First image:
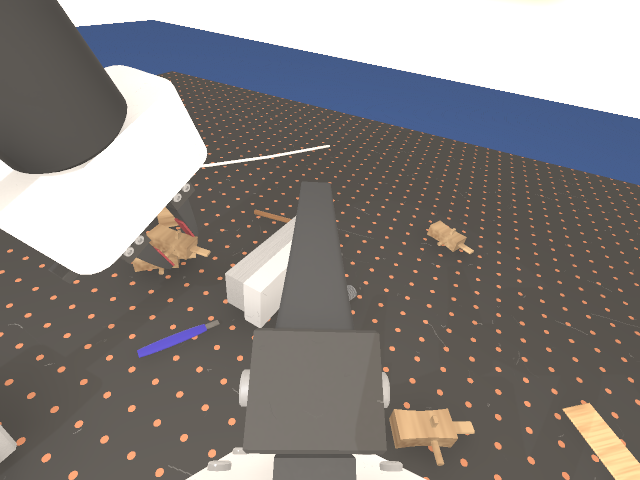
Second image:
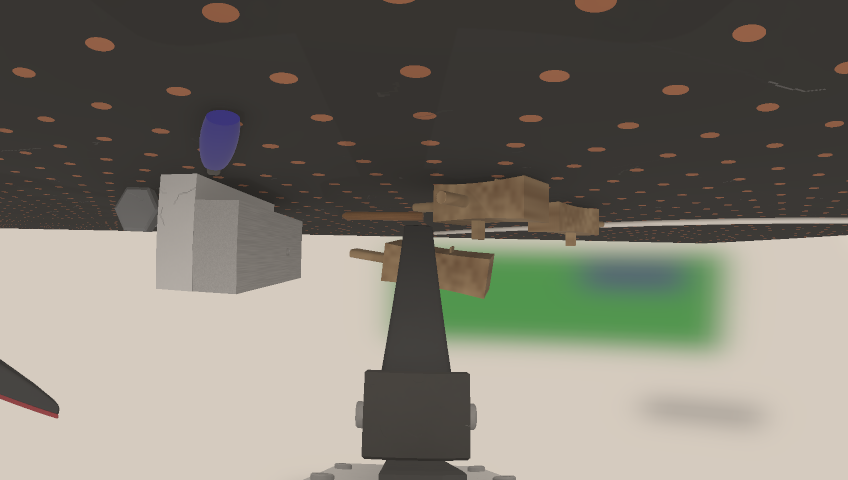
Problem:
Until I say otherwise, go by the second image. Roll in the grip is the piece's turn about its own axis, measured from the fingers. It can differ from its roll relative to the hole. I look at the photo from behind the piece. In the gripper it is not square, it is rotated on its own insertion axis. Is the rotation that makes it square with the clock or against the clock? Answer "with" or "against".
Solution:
with
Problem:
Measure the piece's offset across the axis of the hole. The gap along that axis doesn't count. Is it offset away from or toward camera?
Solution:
Toward
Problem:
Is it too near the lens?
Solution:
Yes
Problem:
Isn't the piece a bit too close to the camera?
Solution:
Yes
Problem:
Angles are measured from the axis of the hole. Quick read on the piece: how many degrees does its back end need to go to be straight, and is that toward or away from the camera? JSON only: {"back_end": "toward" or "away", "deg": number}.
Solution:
{"back_end": "away", "deg": 17}
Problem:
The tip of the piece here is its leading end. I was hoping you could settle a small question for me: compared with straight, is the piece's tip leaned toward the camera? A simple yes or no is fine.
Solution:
No
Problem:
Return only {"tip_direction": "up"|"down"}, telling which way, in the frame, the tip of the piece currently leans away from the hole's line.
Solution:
{"tip_direction": "up"}
